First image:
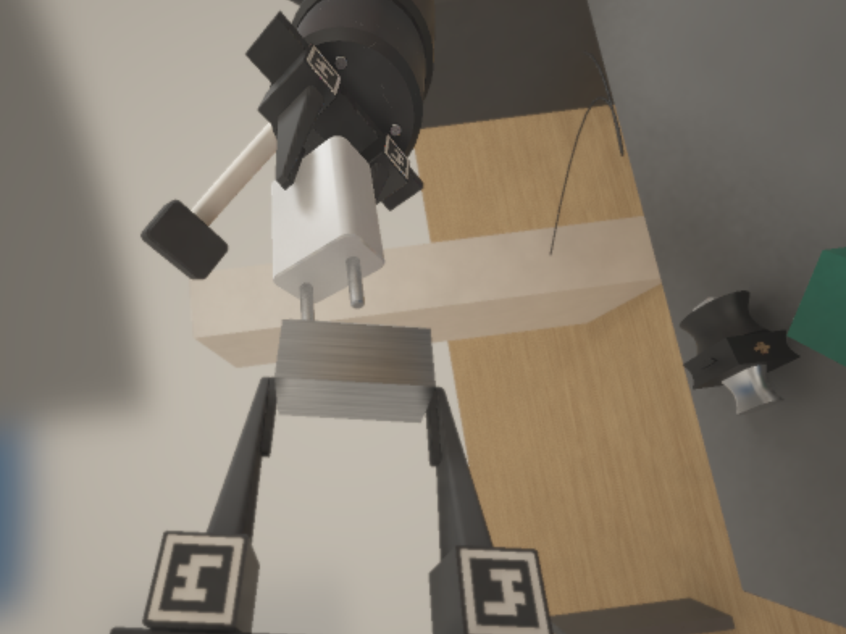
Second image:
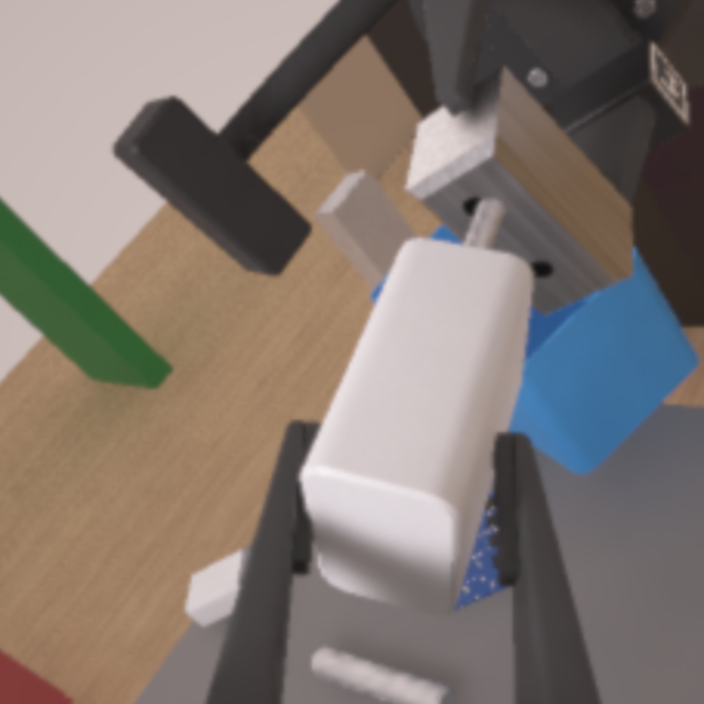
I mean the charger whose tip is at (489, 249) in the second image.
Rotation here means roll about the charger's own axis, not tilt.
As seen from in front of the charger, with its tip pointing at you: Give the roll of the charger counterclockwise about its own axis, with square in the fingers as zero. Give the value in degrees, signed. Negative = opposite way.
-6
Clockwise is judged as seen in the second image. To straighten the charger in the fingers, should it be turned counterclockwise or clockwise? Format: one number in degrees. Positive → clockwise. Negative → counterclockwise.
+6
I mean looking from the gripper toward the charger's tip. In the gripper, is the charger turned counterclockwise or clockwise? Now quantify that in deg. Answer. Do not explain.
counterclockwise, 6 degrees
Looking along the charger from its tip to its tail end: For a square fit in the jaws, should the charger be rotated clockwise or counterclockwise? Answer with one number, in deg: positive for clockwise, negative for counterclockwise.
-6
